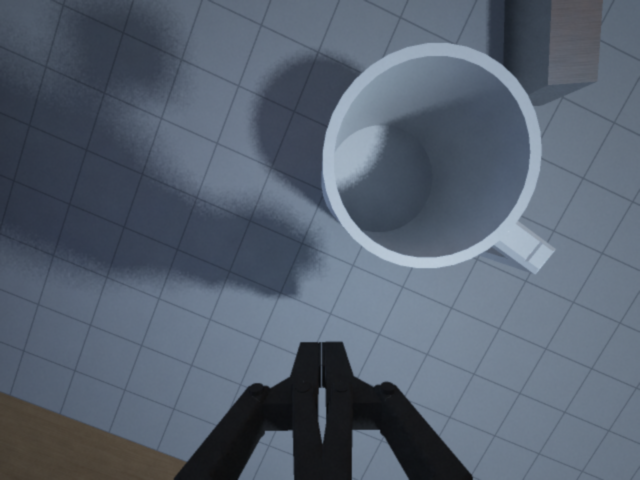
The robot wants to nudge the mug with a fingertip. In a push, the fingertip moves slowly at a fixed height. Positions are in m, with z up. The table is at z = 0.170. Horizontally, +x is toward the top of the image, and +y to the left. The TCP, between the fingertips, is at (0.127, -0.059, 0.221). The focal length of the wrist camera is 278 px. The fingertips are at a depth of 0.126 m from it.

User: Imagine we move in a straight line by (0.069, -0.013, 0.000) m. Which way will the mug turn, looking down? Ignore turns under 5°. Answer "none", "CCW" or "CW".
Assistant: CW

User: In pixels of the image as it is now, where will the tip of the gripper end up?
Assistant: (352, 196)

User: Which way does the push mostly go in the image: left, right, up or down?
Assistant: up

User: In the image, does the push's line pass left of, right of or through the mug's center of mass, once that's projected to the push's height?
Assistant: Left of it

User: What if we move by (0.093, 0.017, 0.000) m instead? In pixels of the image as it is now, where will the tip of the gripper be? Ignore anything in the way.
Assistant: (279, 138)

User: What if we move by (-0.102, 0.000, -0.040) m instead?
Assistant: (321, 466)
